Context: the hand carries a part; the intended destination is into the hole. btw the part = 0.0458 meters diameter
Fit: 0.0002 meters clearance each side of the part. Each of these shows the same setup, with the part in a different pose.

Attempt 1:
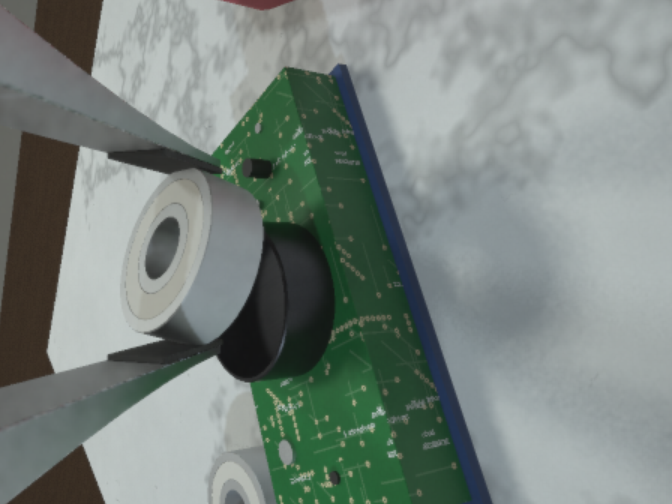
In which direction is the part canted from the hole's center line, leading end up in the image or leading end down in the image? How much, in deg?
down, 17°

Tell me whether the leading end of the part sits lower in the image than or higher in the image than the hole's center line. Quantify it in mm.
higher, 10.8 mm

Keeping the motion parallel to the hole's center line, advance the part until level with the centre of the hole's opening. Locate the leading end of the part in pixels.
(258, 264)

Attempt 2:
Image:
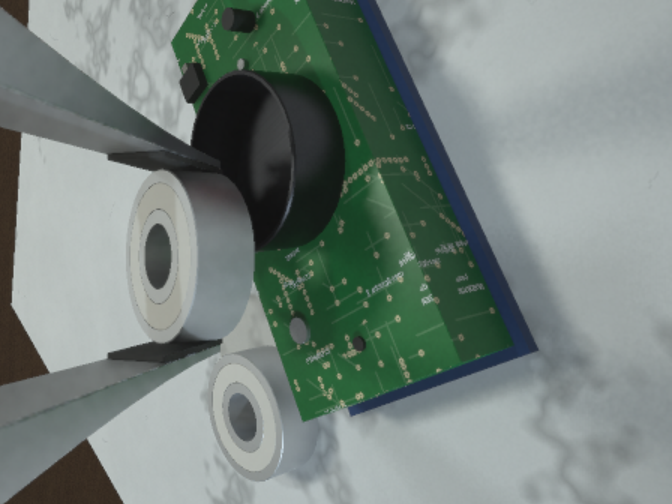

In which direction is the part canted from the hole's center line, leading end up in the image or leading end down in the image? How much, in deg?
down, 6°

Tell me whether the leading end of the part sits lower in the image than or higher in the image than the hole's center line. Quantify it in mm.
lower, 24.7 mm

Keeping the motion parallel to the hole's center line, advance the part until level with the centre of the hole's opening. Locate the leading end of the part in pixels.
(226, 254)

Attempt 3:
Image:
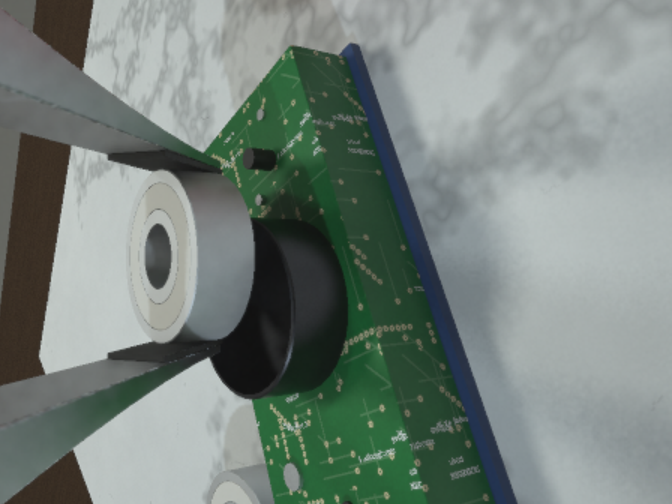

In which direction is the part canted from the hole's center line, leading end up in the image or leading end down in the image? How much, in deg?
0°

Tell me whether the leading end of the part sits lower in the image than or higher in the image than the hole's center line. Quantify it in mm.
higher, 14.2 mm

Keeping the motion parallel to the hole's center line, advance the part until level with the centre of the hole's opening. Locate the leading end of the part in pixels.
(225, 256)

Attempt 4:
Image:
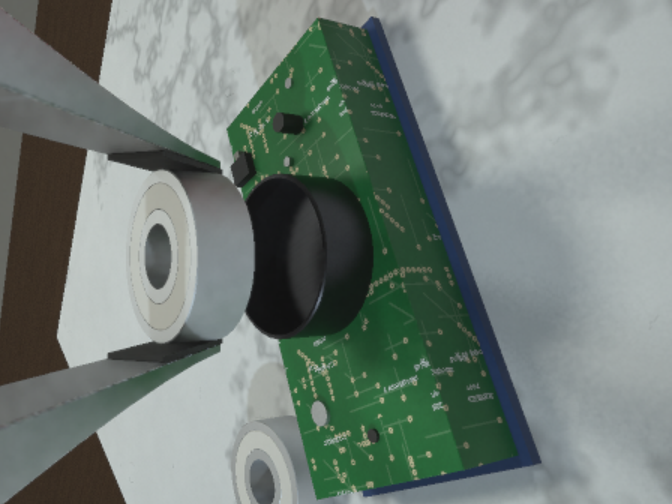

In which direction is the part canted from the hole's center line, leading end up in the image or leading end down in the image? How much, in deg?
0°

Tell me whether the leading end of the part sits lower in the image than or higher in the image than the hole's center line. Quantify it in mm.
0.0 mm

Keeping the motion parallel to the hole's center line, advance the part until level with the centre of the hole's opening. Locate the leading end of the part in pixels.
(273, 256)

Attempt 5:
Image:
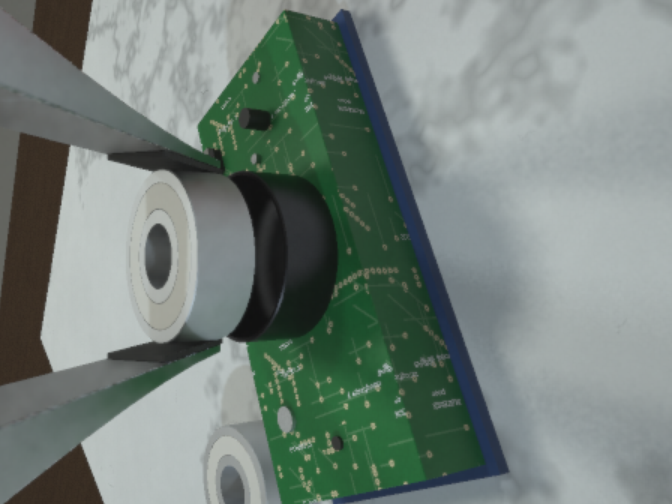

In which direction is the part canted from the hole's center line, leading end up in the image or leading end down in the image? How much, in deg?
0°

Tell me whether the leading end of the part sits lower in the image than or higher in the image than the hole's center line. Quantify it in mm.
0.0 mm

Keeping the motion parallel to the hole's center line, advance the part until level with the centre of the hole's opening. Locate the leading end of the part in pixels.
(237, 256)

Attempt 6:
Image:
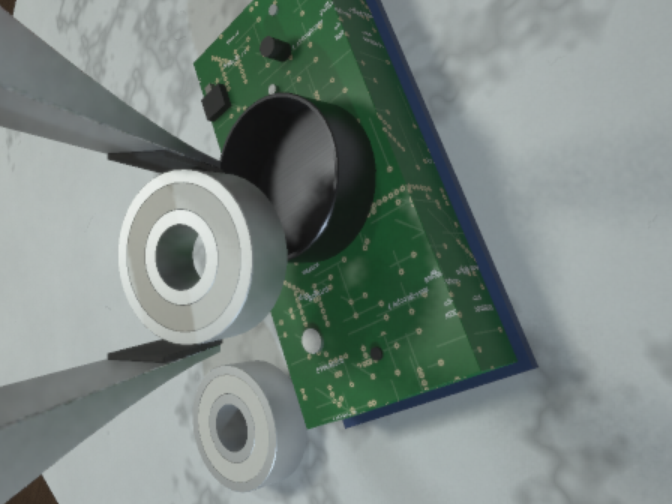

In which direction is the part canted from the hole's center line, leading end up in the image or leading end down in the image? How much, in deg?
up, 1°

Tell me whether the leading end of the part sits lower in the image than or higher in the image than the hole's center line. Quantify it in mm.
lower, 22.7 mm

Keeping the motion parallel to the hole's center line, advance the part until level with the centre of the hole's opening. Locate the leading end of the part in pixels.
(253, 255)

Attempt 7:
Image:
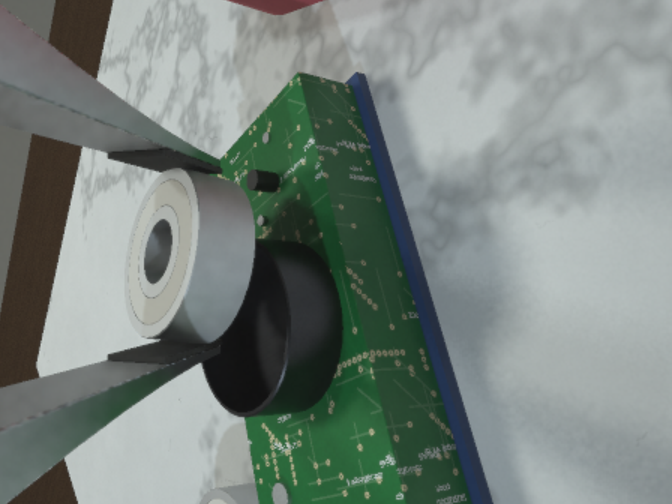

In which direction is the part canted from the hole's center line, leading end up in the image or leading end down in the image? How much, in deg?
down, 7°

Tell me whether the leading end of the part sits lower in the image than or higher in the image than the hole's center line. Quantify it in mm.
higher, 17.6 mm

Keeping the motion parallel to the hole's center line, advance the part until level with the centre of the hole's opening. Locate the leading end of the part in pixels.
(230, 262)

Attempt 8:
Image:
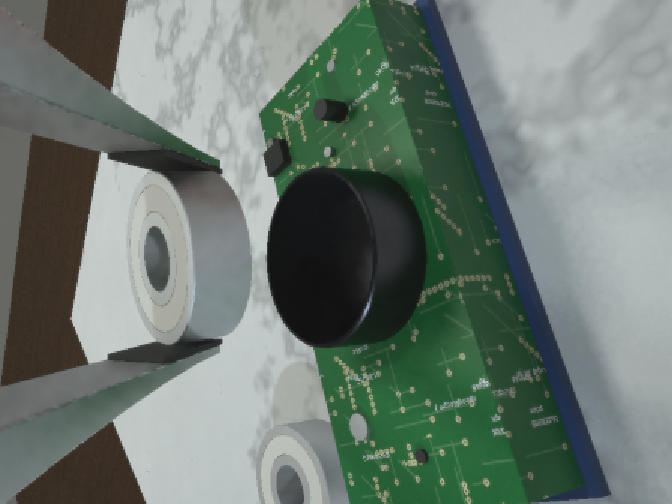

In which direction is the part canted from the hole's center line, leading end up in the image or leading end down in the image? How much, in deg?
up, 5°

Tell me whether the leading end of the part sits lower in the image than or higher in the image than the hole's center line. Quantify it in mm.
higher, 1.1 mm

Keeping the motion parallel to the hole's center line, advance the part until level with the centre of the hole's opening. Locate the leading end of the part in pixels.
(276, 253)
